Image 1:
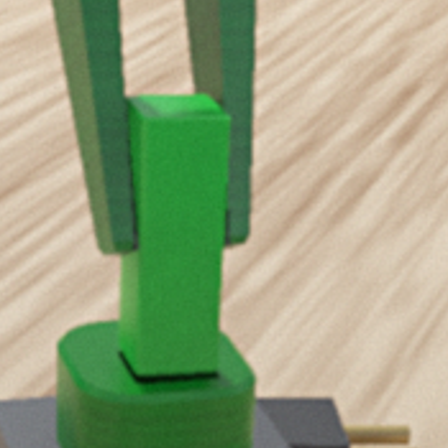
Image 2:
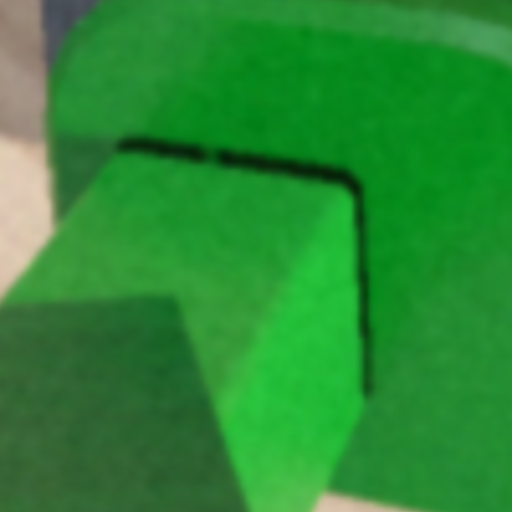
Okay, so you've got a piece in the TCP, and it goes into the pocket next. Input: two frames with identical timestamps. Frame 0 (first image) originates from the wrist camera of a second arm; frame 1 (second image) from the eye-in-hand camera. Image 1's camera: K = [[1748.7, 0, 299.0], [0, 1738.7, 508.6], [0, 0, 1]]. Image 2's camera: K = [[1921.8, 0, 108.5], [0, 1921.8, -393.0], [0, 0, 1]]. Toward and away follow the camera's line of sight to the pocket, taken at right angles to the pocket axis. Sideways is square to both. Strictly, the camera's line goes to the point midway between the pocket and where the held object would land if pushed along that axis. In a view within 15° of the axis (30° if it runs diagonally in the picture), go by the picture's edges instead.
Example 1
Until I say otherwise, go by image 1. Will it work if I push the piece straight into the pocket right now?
Yes. It's lined up and straight, so guide it straight in.
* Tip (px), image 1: (167, 358)
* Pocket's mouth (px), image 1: (168, 364)
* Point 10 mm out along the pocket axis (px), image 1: (170, 311)
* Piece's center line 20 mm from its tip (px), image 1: (171, 249)
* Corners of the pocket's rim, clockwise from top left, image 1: (115, 350), (198, 345), (222, 379), (135, 385)
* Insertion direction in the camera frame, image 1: [-0.07, 0.88, 0.47]
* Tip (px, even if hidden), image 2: (237, 278)
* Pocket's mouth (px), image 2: (241, 268)
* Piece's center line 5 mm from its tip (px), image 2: (207, 328)
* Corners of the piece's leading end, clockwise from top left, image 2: (120, 154), (347, 190), (357, 405), (136, 361)
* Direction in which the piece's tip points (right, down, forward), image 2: [0.40, -0.24, 0.89]
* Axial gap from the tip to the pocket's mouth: 1.2 mm
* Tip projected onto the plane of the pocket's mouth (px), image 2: (244, 267)
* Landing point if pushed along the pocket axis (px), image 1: (167, 364)
